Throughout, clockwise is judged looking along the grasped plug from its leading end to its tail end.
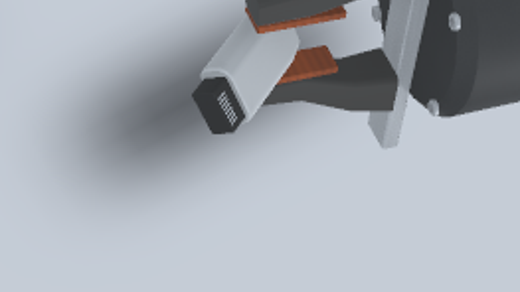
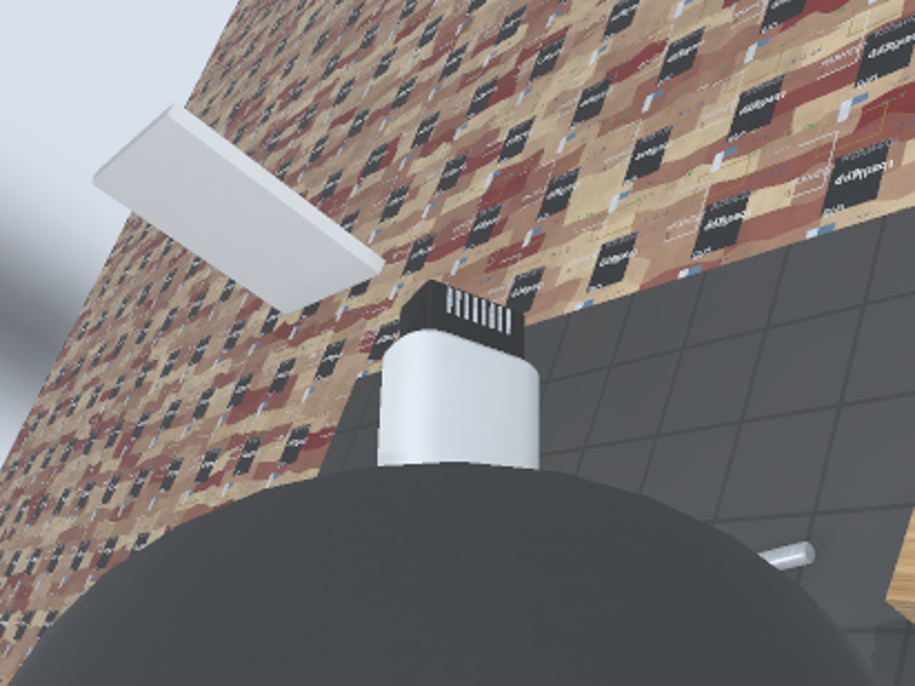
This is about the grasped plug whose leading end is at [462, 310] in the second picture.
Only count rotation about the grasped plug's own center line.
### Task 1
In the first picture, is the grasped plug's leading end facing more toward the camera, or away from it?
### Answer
toward

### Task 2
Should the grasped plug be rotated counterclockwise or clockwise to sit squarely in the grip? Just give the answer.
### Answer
clockwise

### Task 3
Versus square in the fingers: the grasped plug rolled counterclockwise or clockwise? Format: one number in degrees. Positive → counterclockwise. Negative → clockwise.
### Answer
30.3
